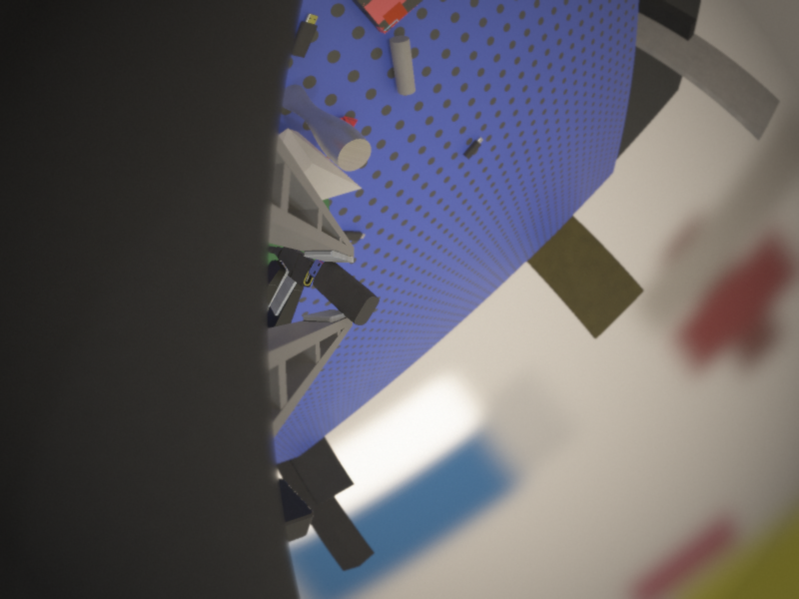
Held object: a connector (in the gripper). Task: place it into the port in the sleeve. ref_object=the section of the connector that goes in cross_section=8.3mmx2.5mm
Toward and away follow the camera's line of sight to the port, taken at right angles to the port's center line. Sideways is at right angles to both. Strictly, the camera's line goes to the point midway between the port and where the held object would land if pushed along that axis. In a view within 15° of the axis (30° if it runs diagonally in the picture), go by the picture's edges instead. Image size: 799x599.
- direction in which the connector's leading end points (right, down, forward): [-0.68, -0.52, 0.52]
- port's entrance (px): [310, 274]
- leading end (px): [314, 265]
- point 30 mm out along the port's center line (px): [356, 307]
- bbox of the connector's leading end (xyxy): [308, 256, 320, 274]

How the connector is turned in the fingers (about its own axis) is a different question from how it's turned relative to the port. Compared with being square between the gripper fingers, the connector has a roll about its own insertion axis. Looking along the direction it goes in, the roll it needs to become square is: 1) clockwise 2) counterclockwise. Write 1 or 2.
2

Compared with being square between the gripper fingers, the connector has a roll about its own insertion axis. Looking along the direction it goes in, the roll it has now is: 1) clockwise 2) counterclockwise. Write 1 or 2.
1
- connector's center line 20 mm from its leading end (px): [343, 291]

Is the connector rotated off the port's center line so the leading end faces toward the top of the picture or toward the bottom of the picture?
up

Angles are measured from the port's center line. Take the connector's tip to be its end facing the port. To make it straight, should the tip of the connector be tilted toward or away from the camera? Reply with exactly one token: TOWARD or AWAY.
AWAY

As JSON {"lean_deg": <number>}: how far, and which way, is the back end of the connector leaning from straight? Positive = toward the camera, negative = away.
{"lean_deg": -4}

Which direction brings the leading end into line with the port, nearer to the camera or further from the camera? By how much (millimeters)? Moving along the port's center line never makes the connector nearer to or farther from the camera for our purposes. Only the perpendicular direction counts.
2.3 mm further
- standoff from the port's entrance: 1.3 mm
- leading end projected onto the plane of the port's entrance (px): [312, 264]

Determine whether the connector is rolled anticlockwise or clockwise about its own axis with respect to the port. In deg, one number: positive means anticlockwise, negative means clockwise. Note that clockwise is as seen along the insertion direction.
-3
